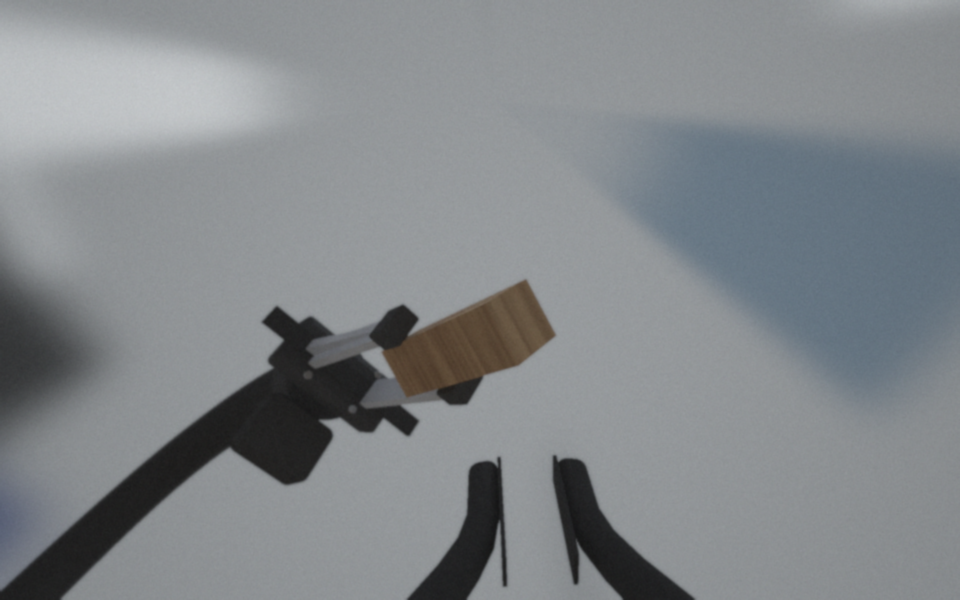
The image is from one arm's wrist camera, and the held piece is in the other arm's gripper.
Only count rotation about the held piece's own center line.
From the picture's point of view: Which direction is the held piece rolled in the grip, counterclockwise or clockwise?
Clockwise

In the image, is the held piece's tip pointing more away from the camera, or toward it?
Toward

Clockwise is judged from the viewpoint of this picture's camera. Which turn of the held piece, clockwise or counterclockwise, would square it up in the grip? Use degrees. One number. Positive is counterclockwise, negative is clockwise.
22.8

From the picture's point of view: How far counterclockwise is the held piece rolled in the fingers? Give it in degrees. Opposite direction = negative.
-22.8

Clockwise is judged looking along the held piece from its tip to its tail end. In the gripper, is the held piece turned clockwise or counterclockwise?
Clockwise
